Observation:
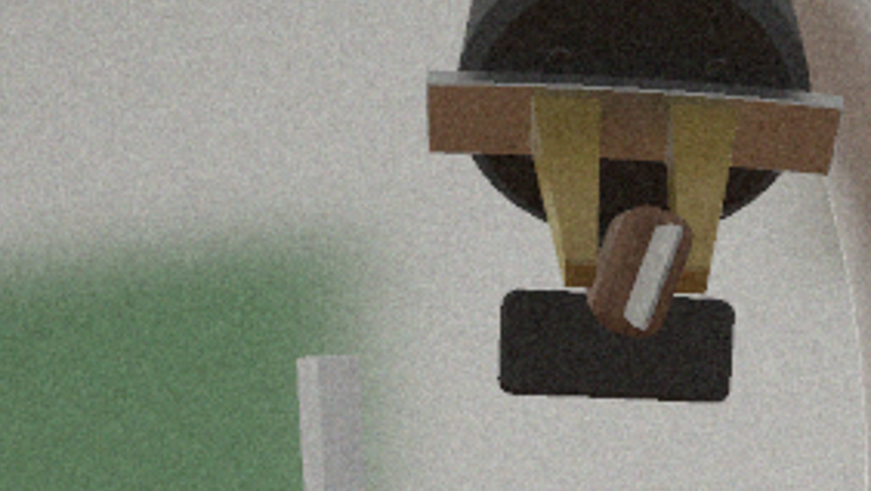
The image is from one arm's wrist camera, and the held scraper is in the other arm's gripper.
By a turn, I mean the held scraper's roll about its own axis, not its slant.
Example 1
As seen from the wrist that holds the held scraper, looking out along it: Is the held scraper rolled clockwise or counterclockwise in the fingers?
counterclockwise
